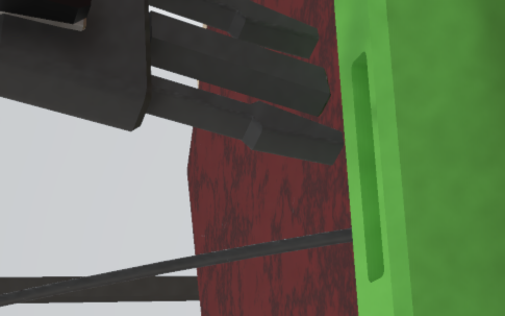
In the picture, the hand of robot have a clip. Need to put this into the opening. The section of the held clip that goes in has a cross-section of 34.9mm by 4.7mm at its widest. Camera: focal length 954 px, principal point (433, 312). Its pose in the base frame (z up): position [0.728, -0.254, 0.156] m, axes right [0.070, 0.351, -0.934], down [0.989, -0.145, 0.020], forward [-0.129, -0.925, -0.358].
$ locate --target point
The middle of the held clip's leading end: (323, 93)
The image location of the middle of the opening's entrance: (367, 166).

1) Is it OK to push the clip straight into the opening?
Not yet. Tilt the clip's back end 10.1 degrees toward the bottom of the picture, pivoting on its leading end. Twist it 29.9 degrees clockwise, as seen from its back end. Move the clip 11 mm toward the bottom of the picture and 11 mm nearer to the camera. Then guide it straight in.
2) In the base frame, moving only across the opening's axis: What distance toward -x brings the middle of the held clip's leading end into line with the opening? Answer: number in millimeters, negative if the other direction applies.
-14
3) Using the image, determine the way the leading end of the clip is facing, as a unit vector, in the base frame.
[0.17, -0.18, -0.97]
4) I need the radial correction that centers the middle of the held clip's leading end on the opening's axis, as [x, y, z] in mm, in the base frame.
[13.8, 6.9, -1.0]
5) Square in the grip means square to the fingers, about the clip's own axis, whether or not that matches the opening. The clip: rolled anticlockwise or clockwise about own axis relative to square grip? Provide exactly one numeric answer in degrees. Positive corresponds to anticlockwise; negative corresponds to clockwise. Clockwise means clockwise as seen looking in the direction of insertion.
30.2
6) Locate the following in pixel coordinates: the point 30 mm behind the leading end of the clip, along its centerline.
(136, 33)
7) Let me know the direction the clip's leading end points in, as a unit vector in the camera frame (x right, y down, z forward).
[0.85, 0.18, 0.49]
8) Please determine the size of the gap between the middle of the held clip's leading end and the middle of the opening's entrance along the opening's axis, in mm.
4 mm
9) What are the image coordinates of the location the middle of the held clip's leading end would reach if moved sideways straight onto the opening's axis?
(346, 164)
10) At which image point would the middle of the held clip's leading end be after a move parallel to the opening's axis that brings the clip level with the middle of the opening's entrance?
(343, 95)
